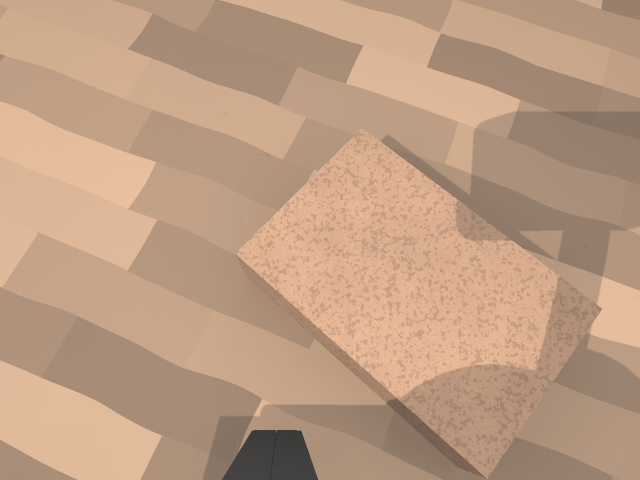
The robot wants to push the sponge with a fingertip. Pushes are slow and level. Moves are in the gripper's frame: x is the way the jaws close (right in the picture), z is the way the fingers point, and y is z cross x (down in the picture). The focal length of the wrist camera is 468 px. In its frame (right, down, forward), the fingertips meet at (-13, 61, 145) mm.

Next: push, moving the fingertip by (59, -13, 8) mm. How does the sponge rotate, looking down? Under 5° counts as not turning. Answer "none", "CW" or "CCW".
CCW

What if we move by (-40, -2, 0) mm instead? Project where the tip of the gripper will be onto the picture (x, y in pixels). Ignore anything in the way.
(146, 431)

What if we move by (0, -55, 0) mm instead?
(276, 264)
